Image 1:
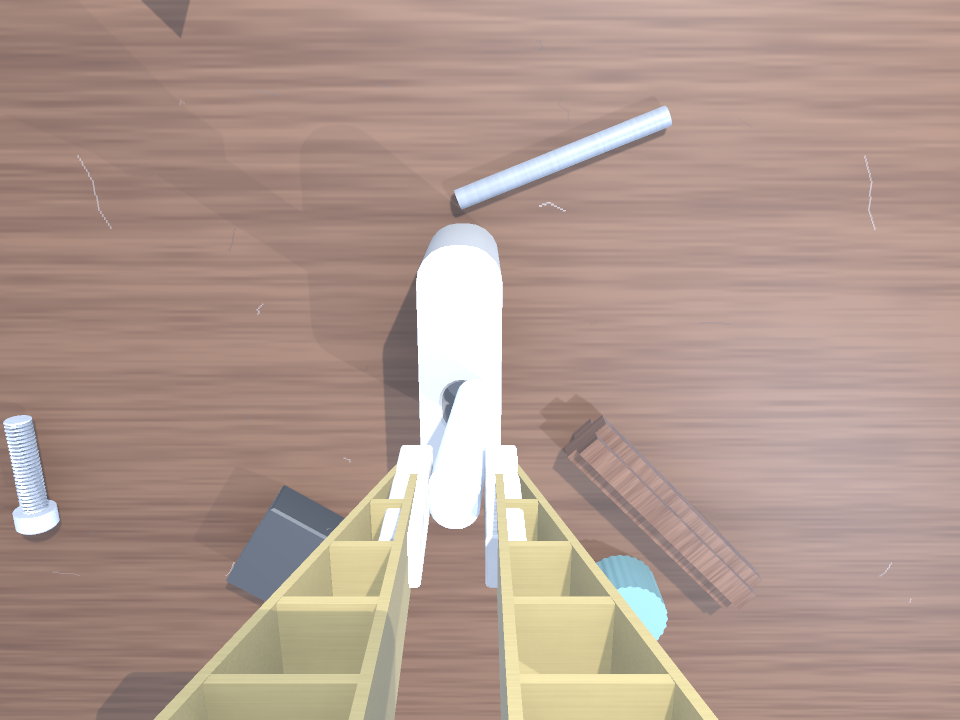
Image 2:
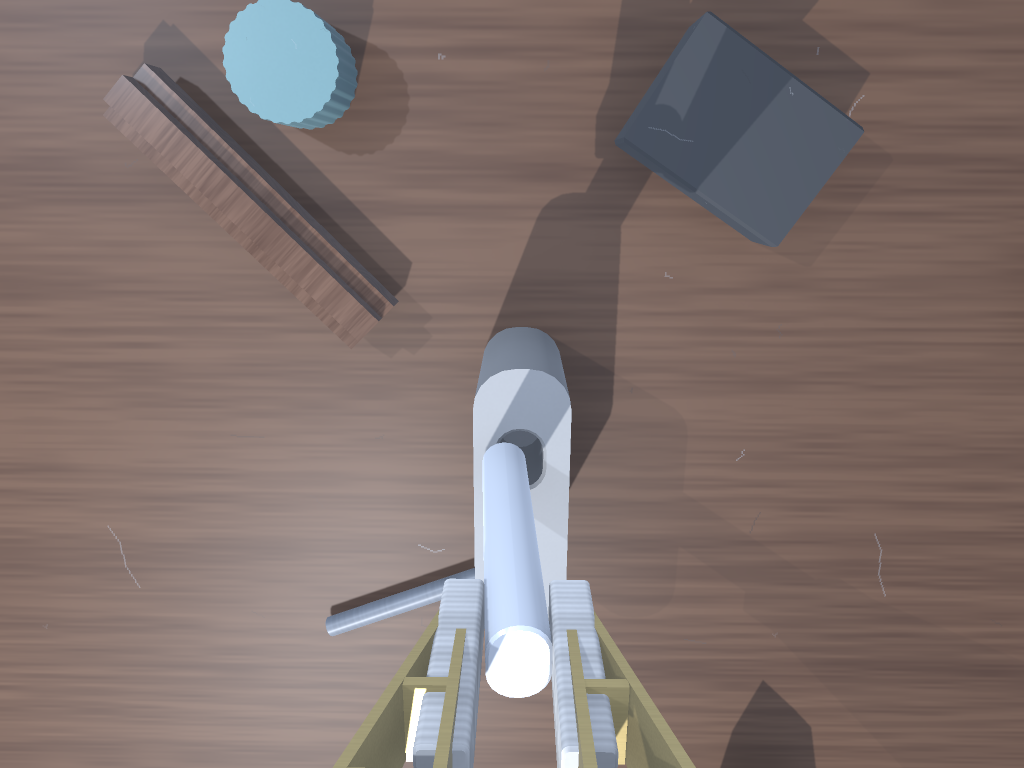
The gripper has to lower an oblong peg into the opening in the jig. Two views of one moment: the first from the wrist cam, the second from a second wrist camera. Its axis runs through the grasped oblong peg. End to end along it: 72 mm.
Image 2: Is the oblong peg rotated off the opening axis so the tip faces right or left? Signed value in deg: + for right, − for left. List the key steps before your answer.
Tip at (504, 468)
50 mm back along its center line: (513, 583)
If it were straight, that would be at (498, 569)
The difference has a component of 14.9 px right
At about 4.92 px/mm, that's 14.9 / 4.92 = 3.0 mm
Its tail end leans asin(3.0 / 50) = 3° that way, so its tip points left
Answer: -3
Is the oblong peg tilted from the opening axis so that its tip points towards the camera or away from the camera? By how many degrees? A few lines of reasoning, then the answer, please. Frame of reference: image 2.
If it were straight, the oblong peg would be seen about 24° from end-on
It's seen about 28° from end-on
Its tail end leans 28 - 24 = 4° away from the camera, so its tip points towards the camera
Answer: towards, 4°
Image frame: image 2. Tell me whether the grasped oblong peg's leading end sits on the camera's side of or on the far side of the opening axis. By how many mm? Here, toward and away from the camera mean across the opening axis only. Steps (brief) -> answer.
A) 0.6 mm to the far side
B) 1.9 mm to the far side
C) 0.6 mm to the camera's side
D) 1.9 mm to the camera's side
Image 2: tip at (504, 468), opening at (520, 460)
Image 1: tip at (475, 402), opening at (461, 407)
Let g be the gap along the axis, d the offset away from image 2's camera, and s the offset to the right in image 2
s ≈ -4.4 mm
In image 2 it looks 2.0 mm out along the axis: 0.4 g + 0.92 d + 0.03 s = 2.0
In image 1 it looks -1.7 mm out along the axis: 0.37 g - 0.93 d + 0.05 s = -1.7
Solving: g = 0.9 mm, d = 1.9 mm
Answer: B
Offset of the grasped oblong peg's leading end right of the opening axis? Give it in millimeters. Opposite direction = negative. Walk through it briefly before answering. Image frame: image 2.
Tip at (504, 468), opening at (520, 460)
Gap along the axis ≈ 0.8 mm
Pushed straight in, it lands at (504, 466)
Its miss has a component of 16.0 px left
Scale that way ≈ 3.66 px/mm
Offset = 16.0 / 3.66 = 4.4 mm
Answer: -4.4
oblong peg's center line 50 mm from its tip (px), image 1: (462, 460)
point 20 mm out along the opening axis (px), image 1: (460, 431)
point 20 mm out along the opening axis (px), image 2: (520, 493)
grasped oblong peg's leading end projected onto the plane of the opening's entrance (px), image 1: (475, 401)
